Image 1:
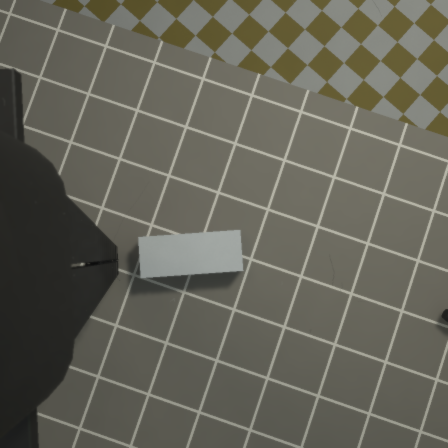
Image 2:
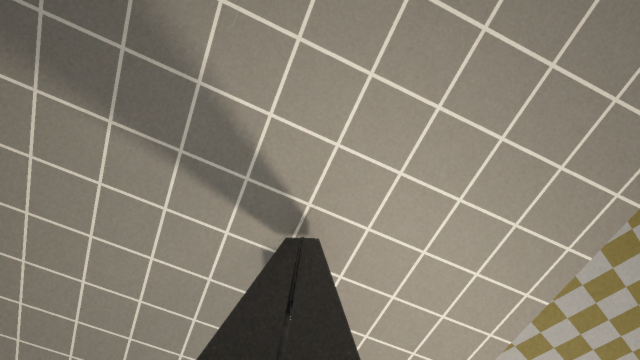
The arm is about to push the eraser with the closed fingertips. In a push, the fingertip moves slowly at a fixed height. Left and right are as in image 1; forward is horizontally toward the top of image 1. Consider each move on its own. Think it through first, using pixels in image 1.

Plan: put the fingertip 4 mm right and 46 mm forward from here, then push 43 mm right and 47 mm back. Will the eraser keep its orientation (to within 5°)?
Center of mass: (191, 253)
Path: (120, 184) to (190, 261)
Looking along the push, its line passes 4 mm right of the center of mass.
The fingertip meets that side 39° from head-on, so it slides along it, and the force ends up right of the center of mass.
That turns it counterclockwise.
Answer: No

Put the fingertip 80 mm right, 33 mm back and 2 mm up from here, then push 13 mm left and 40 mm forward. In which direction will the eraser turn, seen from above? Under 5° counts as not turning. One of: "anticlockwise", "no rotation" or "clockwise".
Center of mass: (191, 253)
Path: (244, 316) to (221, 249)
Looking along the push, its line passes 18 mm right of the center of mass.
Pushing on the right turns it counterclockwise.
Answer: anticlockwise

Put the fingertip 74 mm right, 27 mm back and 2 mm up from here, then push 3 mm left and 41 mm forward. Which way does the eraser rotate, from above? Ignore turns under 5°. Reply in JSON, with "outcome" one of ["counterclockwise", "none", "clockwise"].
Center of mass: (191, 253)
Path: (233, 306) to (228, 238)
Looking along the push, its line passes 23 mm right of the center of mass.
Pushing on the right turns it counterclockwise.
Answer: {"outcome": "counterclockwise"}

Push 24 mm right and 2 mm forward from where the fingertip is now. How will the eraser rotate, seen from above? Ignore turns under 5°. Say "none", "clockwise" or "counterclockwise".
Center of mass: (191, 253)
Path: (112, 260) to (151, 257)
Looking along the push, its line passes 1 mm right of the center of mass.
That leaves almost no lever to turn it.
Answer: none

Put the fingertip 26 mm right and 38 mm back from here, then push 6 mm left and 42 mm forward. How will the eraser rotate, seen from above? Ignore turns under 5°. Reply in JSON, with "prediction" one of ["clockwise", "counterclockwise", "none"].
Center of mass: (191, 253)
Path: (155, 323) to (145, 253)
Looking along the push, its line passes 28 mm left of the center of mass.
Pushing on the left turns it clockwise.
Answer: {"prediction": "clockwise"}
